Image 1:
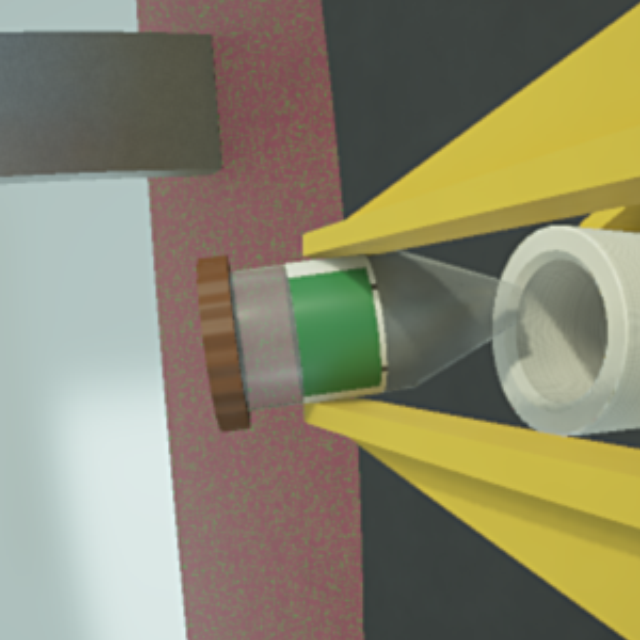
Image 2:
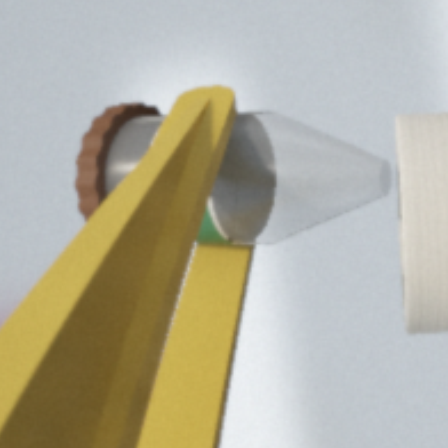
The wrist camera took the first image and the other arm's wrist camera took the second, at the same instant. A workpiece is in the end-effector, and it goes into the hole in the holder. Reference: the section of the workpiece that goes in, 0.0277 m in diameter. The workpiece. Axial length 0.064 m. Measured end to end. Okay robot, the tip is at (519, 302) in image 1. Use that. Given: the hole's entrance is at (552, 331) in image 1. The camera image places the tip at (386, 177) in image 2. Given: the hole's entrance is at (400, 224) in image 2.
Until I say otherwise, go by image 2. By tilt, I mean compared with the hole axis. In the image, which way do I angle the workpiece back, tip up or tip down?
Tip up

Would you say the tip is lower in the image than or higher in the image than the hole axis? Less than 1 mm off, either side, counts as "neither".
higher

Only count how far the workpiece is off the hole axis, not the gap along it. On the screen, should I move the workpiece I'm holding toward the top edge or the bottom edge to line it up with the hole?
bottom

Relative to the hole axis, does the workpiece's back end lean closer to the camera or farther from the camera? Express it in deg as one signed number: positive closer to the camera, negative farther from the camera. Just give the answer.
-20

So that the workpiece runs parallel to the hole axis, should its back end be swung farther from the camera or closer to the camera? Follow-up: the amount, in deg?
closer, 20 deg

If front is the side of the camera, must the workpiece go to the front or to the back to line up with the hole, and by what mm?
To the front, 3.5 mm.

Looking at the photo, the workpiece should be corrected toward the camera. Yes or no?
Yes
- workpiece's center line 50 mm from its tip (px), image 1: (278, 336)
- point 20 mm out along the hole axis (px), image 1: (471, 331)
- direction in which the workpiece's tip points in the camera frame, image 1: [0.99, -0.14, -0.07]
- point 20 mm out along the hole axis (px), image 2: (294, 229)
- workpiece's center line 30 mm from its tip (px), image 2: (250, 178)
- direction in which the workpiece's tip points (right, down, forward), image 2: [0.94, 0.02, -0.33]
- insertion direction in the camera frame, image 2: [1.00, -0.04, 0.02]
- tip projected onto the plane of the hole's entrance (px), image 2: (397, 177)
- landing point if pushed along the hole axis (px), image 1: (528, 302)
